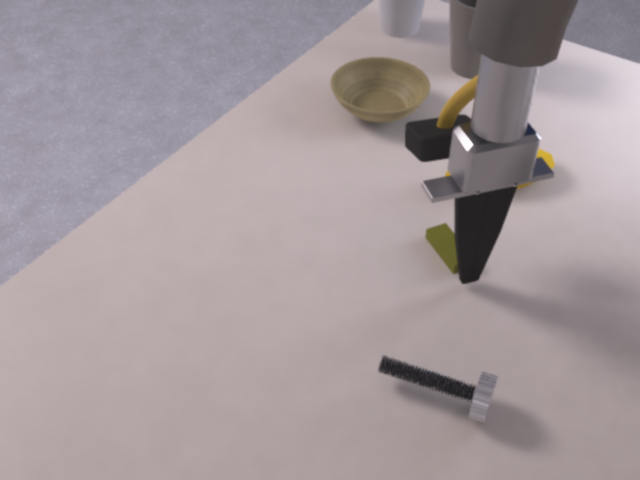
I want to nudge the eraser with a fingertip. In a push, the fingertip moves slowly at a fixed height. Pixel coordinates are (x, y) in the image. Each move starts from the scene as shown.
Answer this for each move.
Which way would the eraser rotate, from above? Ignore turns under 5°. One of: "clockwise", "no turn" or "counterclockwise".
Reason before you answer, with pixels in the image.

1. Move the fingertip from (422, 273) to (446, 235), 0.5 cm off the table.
Center of mass: (449, 248)
Looking along the push, its line passes 0.9 cm left of the center of mass.
Pushing on the left turns it clockwise.
Answer: clockwise

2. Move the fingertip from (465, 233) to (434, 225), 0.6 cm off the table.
Center of mass: (449, 248)
Looking along the push, its line passes 2.5 cm right of the center of mass.
Pushing on the right turns it counterclockwise.
Answer: counterclockwise

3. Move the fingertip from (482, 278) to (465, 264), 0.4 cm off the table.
Center of mass: (449, 248)
Looking along the push, its line passes 0.1 cm left of the center of mass.
That leaves almost no lever to turn it.
Answer: no turn
